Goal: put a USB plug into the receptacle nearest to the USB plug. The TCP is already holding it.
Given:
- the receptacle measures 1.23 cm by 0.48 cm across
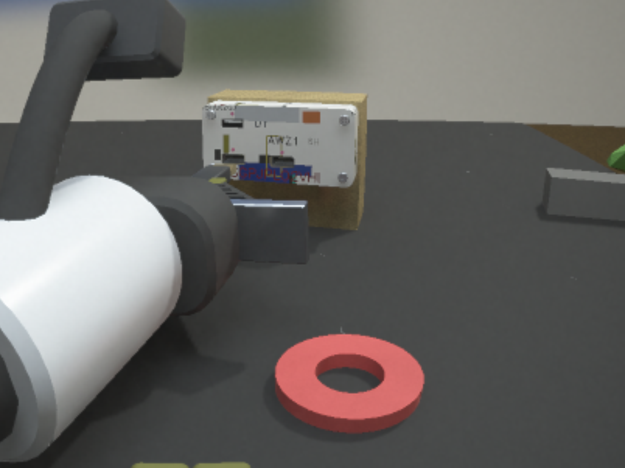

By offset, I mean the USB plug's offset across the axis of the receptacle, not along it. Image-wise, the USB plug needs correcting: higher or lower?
Higher
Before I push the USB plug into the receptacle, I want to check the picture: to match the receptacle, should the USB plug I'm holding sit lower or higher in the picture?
higher
